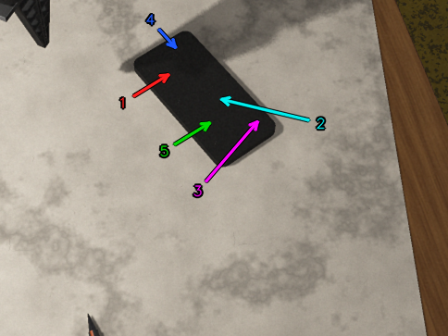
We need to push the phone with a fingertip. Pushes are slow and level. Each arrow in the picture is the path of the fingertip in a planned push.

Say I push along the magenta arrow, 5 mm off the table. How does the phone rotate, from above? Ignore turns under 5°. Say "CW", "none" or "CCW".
CCW
